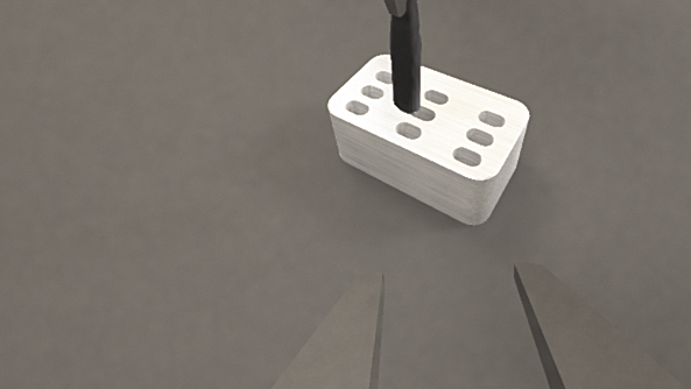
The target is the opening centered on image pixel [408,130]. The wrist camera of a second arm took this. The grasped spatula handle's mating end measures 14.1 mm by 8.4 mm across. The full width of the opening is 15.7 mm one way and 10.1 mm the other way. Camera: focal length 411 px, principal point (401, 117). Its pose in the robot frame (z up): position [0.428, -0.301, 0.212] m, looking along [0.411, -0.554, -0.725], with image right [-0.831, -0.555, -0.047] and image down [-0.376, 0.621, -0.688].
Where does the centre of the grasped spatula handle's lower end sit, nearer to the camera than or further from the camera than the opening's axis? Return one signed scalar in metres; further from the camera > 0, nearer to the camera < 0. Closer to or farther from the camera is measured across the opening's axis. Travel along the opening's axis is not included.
-0.0085

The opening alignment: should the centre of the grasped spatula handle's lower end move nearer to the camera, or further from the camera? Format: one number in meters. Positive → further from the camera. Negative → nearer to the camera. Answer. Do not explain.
0.0085

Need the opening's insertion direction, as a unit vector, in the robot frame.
[0.00, 0.00, -1.00]

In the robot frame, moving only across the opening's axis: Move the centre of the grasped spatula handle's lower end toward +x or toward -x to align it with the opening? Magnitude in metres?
0.0047 m +x

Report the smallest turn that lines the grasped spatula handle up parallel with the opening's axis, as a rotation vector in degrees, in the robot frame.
[0, 2, 0]
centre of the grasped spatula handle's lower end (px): (406, 109)
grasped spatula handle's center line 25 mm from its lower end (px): (406, 70)
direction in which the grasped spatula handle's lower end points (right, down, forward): [0.02, 0.68, 0.73]
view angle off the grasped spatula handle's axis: 44°
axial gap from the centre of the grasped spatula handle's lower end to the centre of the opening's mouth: 0.0250 m
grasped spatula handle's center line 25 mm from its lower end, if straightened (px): (404, 69)
